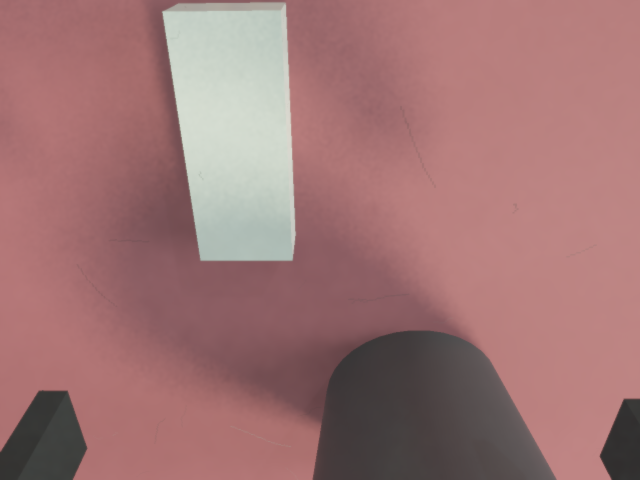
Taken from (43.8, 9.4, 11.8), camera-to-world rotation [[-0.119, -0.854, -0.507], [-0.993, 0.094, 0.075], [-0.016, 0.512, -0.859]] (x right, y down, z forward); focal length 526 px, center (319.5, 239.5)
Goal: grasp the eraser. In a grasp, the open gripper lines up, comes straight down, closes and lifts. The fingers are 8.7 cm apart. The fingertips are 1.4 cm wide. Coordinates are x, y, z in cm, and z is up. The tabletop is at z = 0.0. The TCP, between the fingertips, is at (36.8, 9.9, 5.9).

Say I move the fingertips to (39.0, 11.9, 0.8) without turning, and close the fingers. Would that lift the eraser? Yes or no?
Yes
